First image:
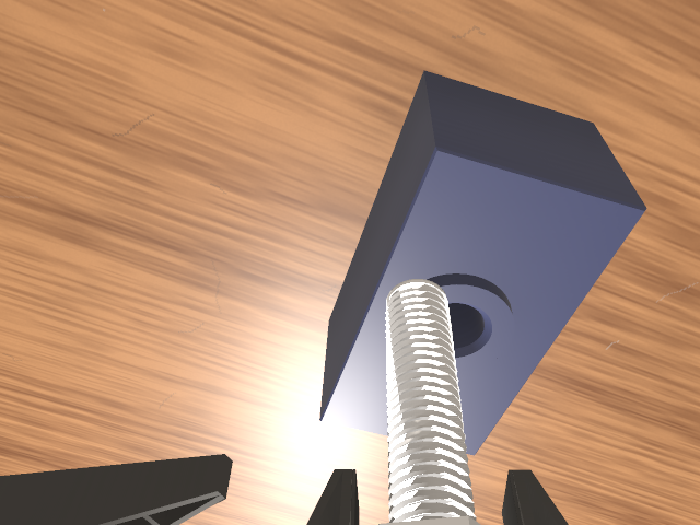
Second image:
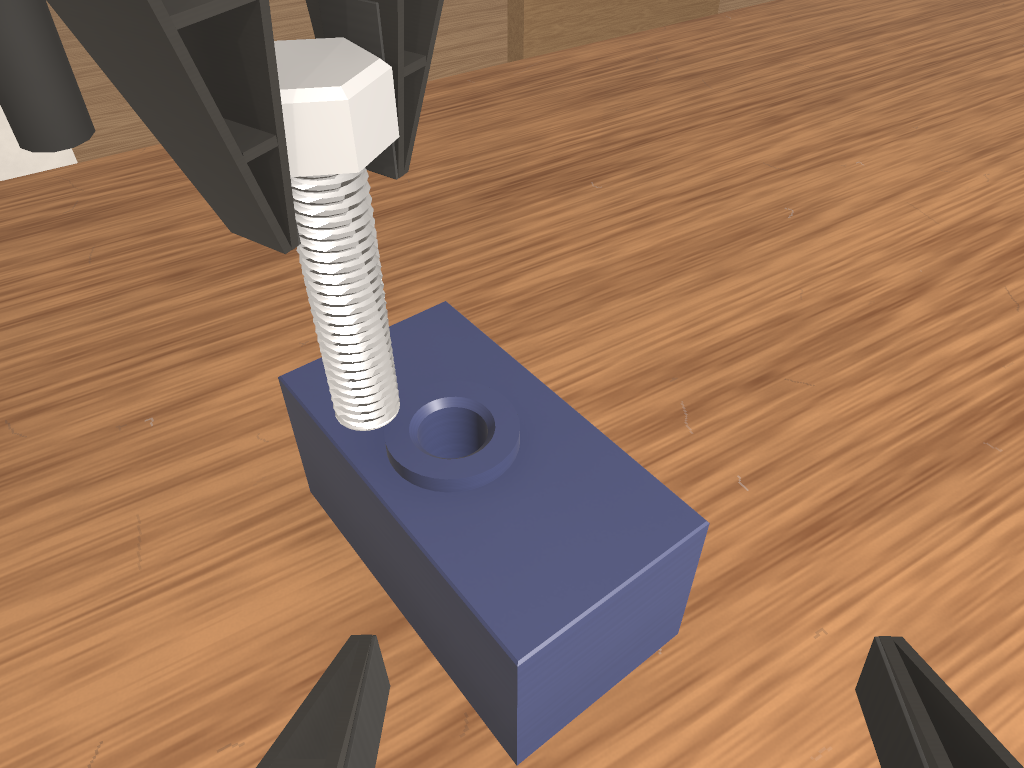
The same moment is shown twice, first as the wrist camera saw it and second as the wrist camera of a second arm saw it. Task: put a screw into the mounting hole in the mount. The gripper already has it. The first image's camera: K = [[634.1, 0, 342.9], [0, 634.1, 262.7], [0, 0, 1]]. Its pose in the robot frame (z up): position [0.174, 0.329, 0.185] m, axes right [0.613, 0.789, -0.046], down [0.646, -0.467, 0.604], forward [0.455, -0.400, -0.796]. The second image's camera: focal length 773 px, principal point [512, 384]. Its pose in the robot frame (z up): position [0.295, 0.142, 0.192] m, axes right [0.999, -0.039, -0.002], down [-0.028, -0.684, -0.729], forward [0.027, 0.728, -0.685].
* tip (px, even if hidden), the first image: [416, 301]
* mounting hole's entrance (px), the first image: [453, 331]
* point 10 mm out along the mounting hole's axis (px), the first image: [457, 356]
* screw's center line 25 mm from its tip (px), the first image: [421, 373]
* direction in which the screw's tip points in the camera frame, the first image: [0.05, -0.60, 0.80]
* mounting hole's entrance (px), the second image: [452, 426]
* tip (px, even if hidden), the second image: [367, 408]
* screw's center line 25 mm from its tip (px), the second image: [352, 327]
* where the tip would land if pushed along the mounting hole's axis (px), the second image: [371, 427]
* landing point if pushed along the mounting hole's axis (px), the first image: [415, 285]
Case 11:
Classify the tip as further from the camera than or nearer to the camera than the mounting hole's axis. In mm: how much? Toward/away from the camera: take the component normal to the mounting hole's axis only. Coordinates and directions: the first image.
nearer, 17.8 mm
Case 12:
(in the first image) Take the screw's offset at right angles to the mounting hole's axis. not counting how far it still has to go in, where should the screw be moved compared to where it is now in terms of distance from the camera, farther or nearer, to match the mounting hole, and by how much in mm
farther, 17.8 mm
